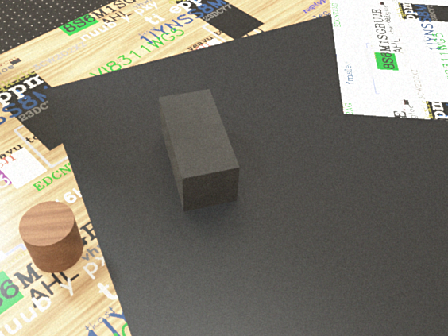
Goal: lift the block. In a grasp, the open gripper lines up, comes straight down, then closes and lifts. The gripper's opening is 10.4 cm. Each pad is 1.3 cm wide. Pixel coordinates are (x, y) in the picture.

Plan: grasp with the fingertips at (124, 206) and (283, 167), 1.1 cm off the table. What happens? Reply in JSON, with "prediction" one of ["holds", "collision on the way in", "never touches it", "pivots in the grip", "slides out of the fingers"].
{"prediction": "holds"}
